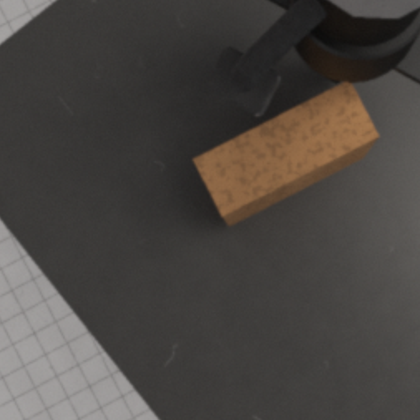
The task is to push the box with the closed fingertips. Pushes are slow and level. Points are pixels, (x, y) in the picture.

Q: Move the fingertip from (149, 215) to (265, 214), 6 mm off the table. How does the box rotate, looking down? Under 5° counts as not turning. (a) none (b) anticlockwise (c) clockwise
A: b
